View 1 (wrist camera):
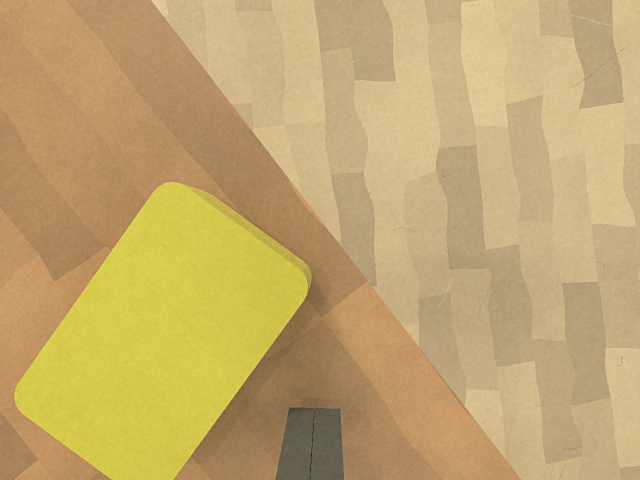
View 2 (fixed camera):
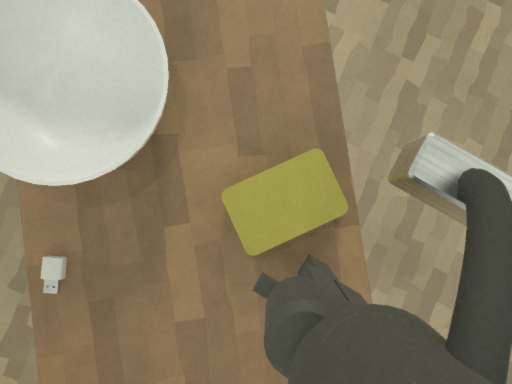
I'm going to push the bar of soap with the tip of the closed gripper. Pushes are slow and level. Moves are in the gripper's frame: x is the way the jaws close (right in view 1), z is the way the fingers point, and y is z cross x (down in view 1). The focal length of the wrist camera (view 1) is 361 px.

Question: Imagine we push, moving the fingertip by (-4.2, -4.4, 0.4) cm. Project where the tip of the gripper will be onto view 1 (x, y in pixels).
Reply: (200, 306)

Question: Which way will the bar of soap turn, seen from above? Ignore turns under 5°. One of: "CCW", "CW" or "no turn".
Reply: CCW
